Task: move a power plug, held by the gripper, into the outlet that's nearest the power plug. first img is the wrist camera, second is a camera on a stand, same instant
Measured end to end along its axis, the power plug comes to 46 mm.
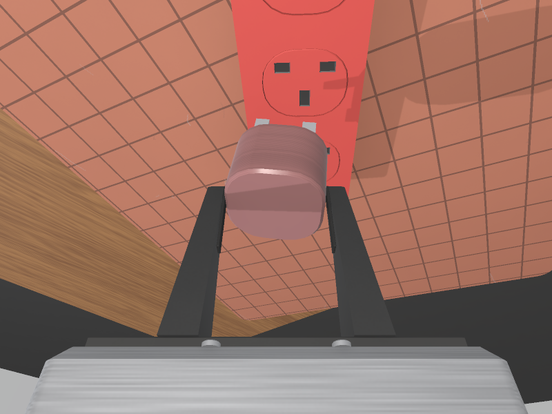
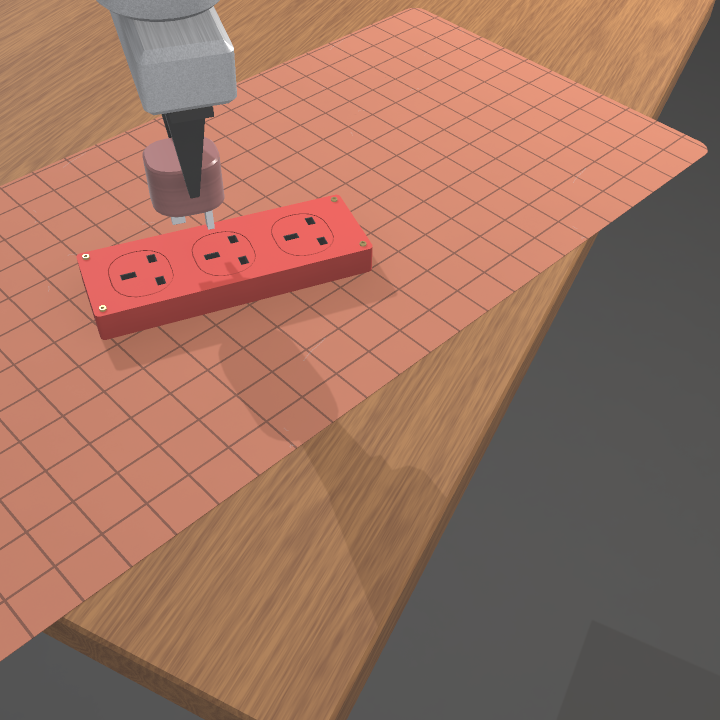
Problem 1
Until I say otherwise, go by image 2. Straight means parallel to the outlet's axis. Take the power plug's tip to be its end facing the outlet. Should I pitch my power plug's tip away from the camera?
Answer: Yes.
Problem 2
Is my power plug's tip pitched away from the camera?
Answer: No.
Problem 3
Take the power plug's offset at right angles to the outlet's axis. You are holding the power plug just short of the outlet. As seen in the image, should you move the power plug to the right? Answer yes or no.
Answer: Yes
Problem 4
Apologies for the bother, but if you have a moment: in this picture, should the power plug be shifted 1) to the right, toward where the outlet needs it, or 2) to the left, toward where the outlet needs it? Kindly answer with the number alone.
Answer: 1
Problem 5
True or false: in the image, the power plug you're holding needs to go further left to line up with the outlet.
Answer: False
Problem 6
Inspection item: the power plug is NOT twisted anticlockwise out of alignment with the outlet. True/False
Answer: True
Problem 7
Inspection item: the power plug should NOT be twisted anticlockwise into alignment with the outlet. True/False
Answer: False
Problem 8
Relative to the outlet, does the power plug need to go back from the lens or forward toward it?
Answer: Forward toward the lens, 6.0 mm.
